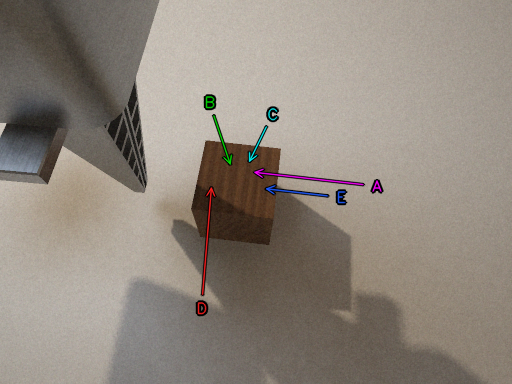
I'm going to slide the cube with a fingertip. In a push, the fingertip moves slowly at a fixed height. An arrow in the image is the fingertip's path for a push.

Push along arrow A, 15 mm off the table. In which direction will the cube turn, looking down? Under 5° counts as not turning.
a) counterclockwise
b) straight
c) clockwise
a
